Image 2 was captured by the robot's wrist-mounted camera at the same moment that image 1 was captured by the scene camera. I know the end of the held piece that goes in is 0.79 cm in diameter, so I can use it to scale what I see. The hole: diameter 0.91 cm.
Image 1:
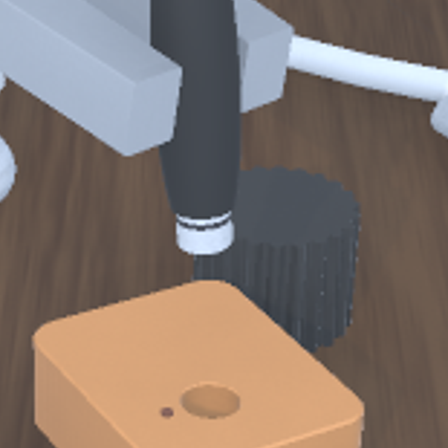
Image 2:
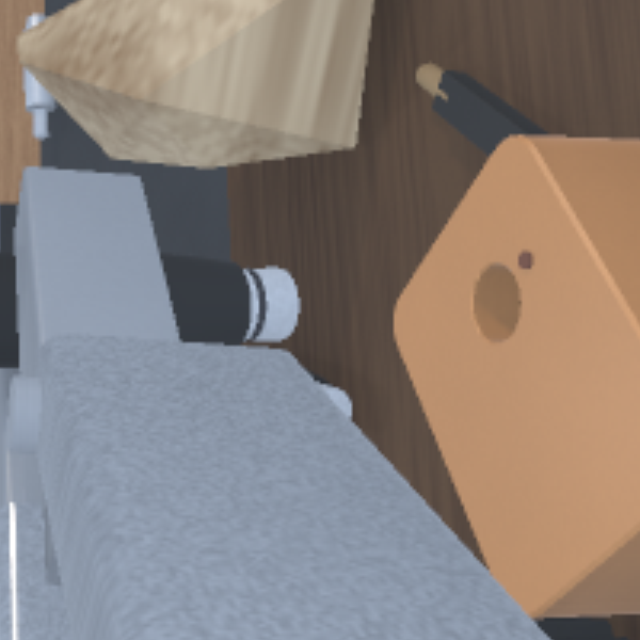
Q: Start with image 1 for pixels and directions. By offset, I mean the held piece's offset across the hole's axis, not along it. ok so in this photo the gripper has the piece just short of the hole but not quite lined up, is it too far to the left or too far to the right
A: too far to the left
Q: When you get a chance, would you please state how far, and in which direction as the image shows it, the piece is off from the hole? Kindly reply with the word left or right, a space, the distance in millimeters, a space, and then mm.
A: left 1.9 mm
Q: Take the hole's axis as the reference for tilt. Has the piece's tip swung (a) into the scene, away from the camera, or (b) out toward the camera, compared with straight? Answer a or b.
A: b
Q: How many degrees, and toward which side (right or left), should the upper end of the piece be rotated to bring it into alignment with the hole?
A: 5° to the right
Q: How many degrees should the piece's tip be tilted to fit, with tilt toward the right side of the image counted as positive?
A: -5°
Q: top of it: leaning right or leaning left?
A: left
